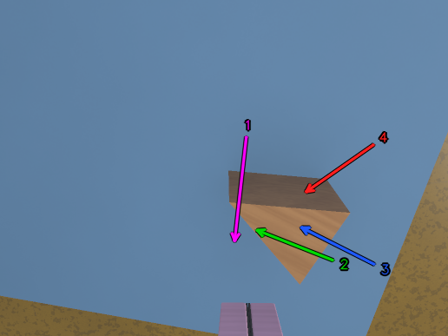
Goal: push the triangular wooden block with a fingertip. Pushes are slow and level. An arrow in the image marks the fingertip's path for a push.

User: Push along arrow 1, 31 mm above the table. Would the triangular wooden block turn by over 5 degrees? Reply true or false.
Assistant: true

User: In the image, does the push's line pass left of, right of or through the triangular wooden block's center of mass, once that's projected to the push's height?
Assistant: Left of it

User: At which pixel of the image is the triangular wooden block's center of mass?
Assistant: [286, 213]

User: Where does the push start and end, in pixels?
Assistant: From [246, 137] to [234, 240]
